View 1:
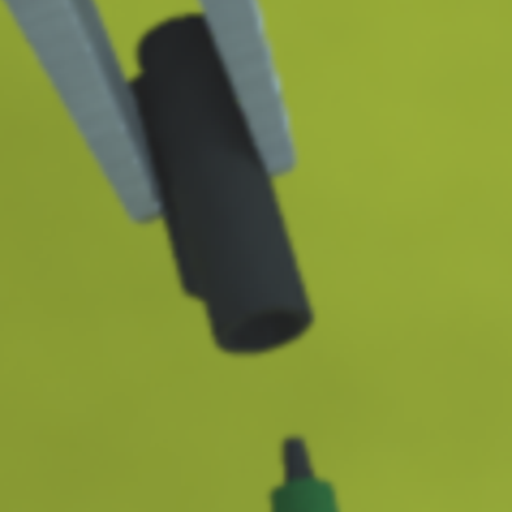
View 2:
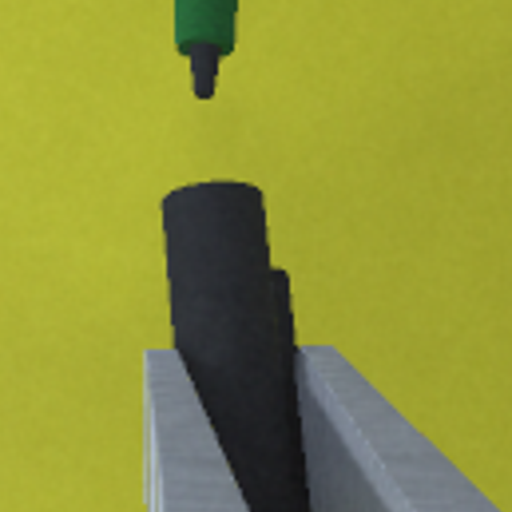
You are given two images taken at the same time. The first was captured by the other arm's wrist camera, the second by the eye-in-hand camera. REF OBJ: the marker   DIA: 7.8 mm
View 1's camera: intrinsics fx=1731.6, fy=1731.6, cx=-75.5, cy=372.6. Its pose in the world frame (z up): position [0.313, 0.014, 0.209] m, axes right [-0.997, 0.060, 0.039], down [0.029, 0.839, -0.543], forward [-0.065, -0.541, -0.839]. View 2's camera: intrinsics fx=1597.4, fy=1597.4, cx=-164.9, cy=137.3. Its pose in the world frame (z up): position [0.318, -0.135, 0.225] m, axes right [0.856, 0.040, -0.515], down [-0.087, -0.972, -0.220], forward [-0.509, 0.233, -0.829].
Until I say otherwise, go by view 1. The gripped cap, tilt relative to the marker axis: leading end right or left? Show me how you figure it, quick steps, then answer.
Leading end at (264, 331)
30 mm back along its center line: (203, 121)
If it were straight, that would be at (230, 116)
The difference has a component of 27.6 px left
At about 8.26 px/mm, that's 27.6 / 8.26 = 3.3 mm
Its rear end leans asin(3.3 / 30) = 6° that way, so its leading end points right
Final answer: right
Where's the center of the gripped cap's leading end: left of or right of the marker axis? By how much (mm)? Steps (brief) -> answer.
Leading end at (264, 331), marker at (293, 440)
Gap along the axis ≈ 13.3 mm
Pushed straight on, it lands at (281, 437)
Its miss has a component of 11.3 px left
Scale that way ≈ 9.08 px/mm
Offset = 11.3 / 9.08 = 1.2 mm
Final answer: left, 1.2 mm
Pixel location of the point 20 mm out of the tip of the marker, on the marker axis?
(267, 285)
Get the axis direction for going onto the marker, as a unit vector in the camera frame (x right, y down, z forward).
[0.05, 0.90, -0.44]
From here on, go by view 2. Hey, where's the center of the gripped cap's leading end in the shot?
(211, 196)
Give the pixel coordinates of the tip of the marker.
(203, 95)
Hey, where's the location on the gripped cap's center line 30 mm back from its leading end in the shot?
(236, 453)
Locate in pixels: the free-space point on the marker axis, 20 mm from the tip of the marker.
(199, 254)
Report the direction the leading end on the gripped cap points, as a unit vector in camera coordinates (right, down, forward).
[-0.01, -0.93, 0.36]
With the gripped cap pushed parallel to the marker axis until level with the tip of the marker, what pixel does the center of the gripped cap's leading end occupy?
(214, 91)
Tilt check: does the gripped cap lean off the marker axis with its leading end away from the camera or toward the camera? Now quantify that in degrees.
0°
